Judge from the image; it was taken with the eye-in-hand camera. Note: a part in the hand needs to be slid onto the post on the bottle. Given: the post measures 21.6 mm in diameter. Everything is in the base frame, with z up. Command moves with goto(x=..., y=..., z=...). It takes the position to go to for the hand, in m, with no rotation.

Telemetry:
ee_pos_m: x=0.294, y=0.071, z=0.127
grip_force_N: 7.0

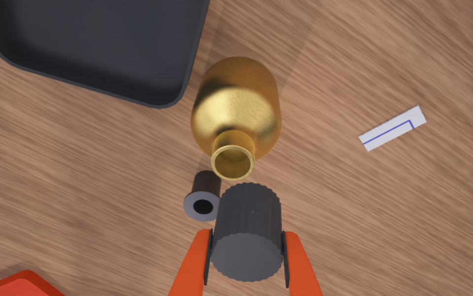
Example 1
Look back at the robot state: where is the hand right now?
x=0.294, y=0.071, z=0.127

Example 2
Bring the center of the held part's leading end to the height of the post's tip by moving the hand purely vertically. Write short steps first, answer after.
Now at x=0.294, y=0.071, z=0.127
Move by x=0.000, y=0.000, z=-0.030
x: 0.294 + 0.000 = 0.294
y: 0.071 + 0.000 = 0.071
z: 0.127 - 0.030 = 0.097
Answer: goto(x=0.294, y=0.071, z=0.097)

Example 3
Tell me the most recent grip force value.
7.0 N
